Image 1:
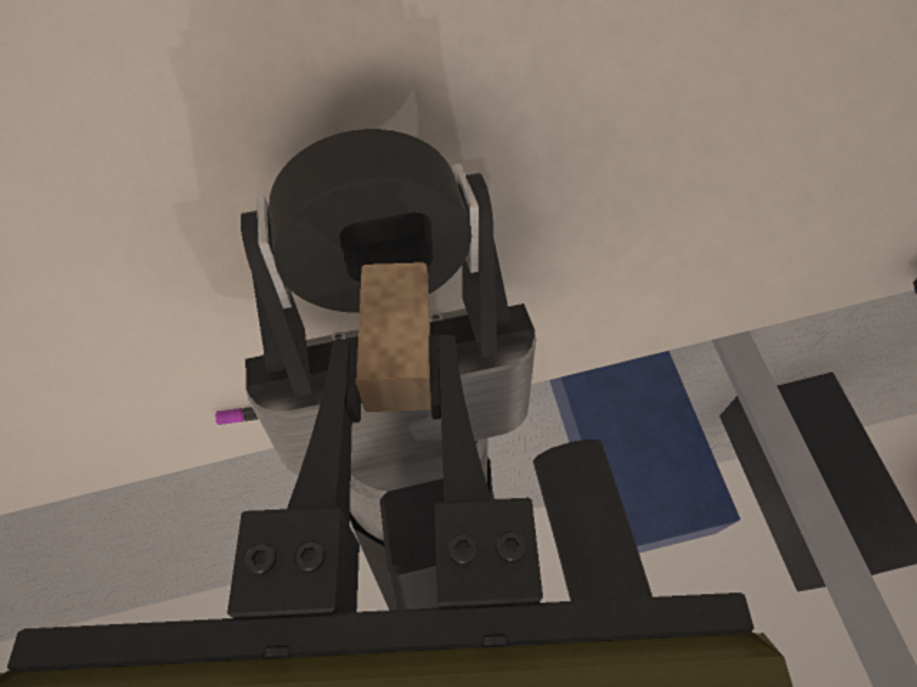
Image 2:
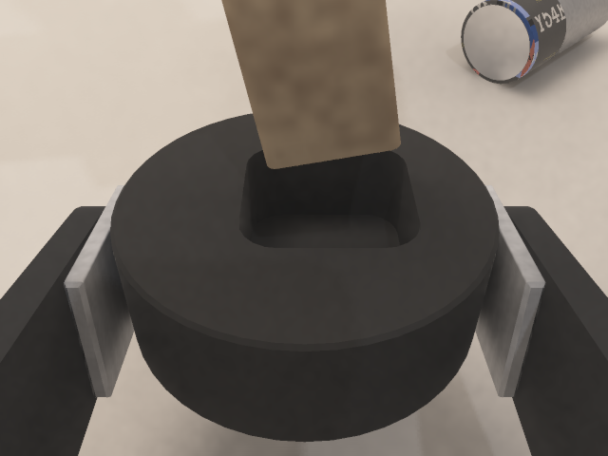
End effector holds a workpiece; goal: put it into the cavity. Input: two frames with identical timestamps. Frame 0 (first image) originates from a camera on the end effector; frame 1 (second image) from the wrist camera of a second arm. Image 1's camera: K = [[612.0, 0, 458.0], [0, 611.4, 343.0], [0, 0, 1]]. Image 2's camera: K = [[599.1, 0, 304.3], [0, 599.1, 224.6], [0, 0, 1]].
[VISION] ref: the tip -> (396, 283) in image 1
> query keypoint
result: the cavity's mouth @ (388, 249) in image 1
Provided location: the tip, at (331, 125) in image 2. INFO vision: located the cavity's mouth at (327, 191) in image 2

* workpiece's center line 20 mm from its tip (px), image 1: (395, 353)
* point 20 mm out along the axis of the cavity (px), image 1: (403, 313)
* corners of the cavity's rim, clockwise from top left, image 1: (335, 225), (430, 209), (433, 269), (350, 284)
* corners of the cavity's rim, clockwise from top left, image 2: (248, 146), (402, 146), (426, 247), (235, 247)
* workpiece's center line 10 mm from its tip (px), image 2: (316, 47)
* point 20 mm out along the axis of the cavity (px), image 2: (332, 46)
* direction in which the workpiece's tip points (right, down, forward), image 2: [0.19, 0.77, 0.62]
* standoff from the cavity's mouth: 10.5 mm
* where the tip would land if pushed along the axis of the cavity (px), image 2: (328, 195)
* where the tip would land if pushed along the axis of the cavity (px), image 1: (389, 251)
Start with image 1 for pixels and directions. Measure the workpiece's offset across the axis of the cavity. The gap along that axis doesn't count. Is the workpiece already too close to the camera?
No
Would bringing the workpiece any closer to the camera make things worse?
No
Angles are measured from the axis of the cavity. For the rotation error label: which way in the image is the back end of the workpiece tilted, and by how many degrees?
Left, 10.9°
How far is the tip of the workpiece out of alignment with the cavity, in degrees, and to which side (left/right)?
10.9 degrees, right
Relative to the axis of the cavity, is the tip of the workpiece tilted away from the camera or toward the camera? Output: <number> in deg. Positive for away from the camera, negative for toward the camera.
1.0
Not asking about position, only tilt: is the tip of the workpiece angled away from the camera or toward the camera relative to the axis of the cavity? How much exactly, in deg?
1.0 degrees away
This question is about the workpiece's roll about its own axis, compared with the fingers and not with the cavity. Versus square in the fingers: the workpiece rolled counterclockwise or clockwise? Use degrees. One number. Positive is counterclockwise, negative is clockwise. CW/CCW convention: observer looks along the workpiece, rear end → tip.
0.0
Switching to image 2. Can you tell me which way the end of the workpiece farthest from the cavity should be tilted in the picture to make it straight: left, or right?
Right
